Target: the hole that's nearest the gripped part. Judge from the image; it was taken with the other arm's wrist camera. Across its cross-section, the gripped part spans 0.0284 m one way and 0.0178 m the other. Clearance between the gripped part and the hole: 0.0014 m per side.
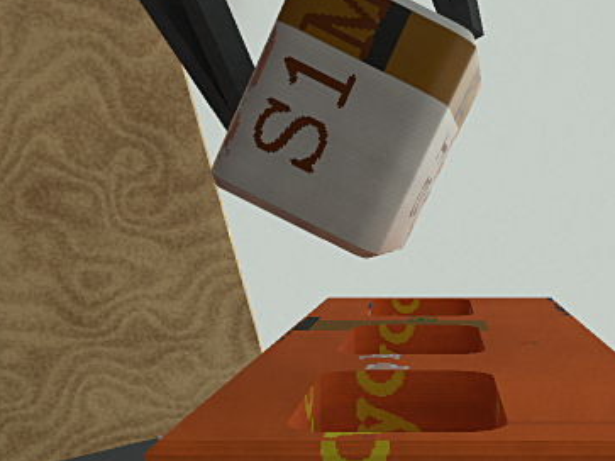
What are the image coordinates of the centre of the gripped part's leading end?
[314, 221]
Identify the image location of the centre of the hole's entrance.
[402, 396]
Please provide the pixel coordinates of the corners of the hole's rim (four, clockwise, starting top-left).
[322, 370], [491, 370], [511, 432], [280, 432]
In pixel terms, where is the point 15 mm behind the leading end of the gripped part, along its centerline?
[374, 91]
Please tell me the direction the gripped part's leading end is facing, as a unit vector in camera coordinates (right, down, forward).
[-0.44, 0.88, 0.16]
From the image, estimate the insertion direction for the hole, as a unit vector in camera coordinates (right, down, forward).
[0.00, 0.99, 0.17]
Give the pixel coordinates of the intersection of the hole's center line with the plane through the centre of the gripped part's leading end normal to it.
[401, 222]
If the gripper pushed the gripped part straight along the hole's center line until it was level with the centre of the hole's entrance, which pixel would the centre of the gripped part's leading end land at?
[318, 387]
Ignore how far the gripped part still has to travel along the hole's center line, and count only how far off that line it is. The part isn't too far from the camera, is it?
Yes, it is.
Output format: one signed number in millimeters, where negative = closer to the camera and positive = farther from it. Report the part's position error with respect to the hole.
5.9
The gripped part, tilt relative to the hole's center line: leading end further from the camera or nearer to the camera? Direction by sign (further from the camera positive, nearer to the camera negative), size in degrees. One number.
3.1
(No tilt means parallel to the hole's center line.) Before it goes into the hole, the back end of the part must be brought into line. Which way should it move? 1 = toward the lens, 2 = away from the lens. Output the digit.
2
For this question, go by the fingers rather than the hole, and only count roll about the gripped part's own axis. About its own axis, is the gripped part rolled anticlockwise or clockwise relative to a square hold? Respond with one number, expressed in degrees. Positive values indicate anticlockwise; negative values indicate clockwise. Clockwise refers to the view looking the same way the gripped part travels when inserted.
12.6
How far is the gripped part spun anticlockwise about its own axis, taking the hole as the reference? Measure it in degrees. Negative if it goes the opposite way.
-3.9
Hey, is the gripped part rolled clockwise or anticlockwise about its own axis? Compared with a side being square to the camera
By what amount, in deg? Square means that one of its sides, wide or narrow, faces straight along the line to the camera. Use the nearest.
Clockwise, 10.0°
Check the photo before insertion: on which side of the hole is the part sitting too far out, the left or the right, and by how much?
The left, 9.0 mm
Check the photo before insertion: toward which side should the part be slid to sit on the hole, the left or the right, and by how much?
The right, 9.0 mm
